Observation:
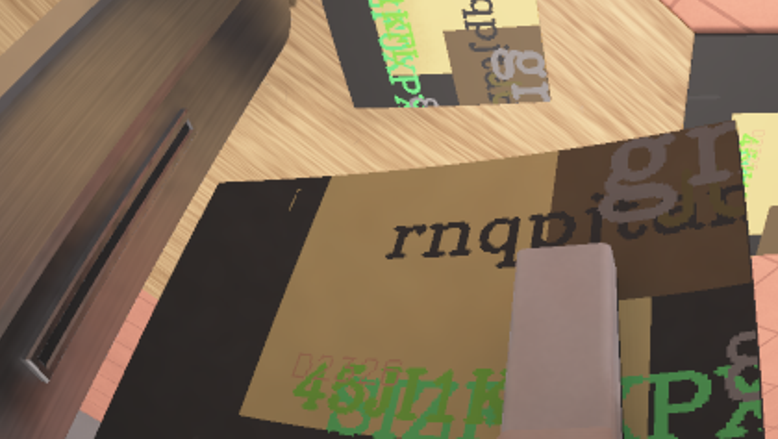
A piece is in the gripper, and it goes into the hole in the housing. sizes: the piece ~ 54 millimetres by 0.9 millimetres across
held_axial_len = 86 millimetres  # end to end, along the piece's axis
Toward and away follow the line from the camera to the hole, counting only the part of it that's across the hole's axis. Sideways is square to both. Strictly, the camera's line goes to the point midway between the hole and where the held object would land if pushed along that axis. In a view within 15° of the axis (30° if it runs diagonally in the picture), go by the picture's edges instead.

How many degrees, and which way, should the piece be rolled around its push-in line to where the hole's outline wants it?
6° clockwise.
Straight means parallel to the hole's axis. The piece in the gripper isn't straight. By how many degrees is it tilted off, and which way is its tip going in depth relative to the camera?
11°, tip away from the camera
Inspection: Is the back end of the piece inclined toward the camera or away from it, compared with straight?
The back end is inclined 11° toward the camera.
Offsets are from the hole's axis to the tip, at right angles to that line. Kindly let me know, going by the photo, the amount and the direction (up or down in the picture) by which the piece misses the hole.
Down, 12 mm
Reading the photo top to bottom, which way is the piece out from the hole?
Toward the bottom
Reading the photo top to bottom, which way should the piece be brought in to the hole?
Toward the top
